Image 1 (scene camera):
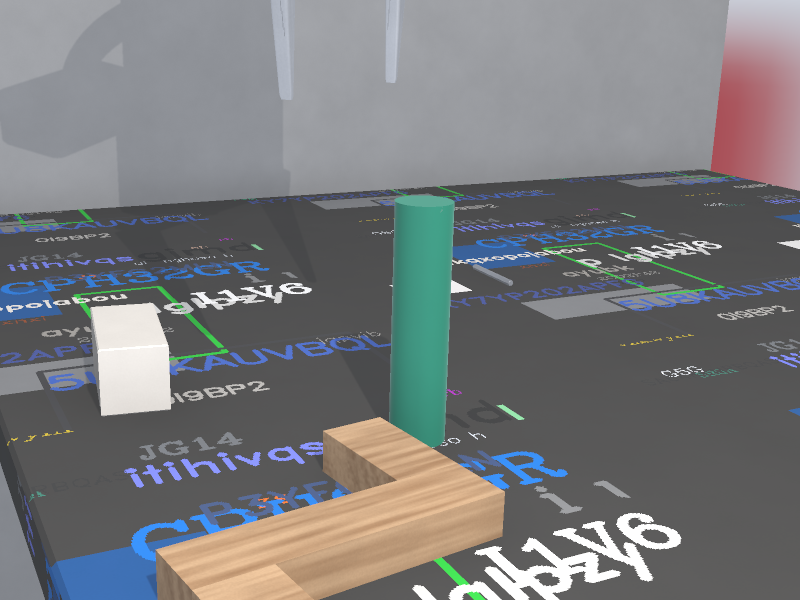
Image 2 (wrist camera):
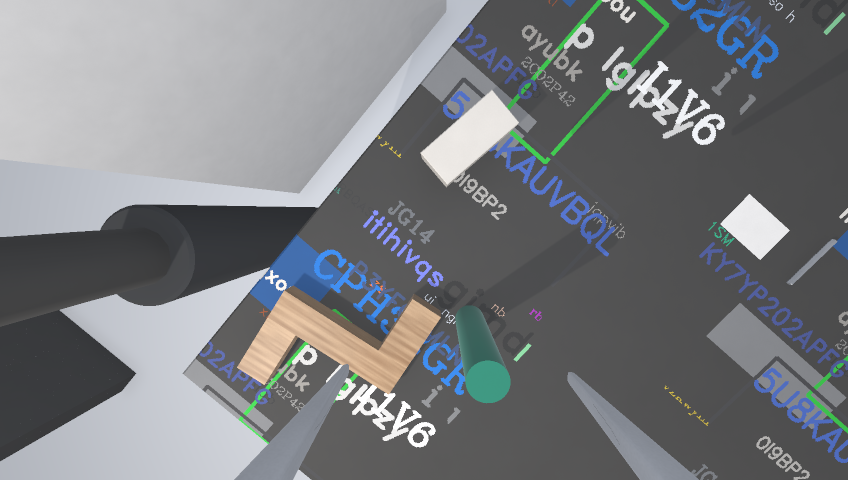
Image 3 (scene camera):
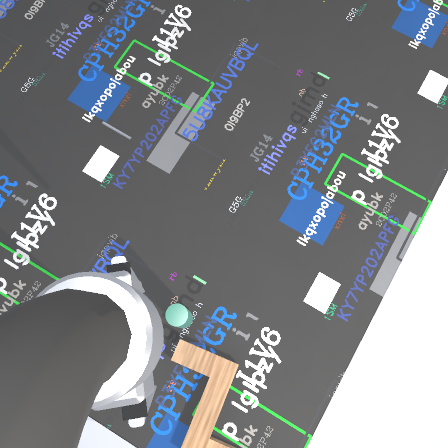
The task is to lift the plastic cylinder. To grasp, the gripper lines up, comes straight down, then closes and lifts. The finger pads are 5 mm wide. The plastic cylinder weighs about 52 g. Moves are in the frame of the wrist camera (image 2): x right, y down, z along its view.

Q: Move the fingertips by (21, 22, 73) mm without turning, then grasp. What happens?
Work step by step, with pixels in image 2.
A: Open fingertips: (405, 359) and (550, 364)
Their height above the table: 86 mm
Way in: clear.
The fingers overlap it by 25 mm from their tips.
Width at the pads: 25 mm
Once gripped, the pads press on it head-on.
Weight: about 52 g
Center of mass: (476, 343), 1 mm horizontally from the middle of where it's gripped
The pads can hold that.
Answer: It's held firmly, and lifts cleanly.
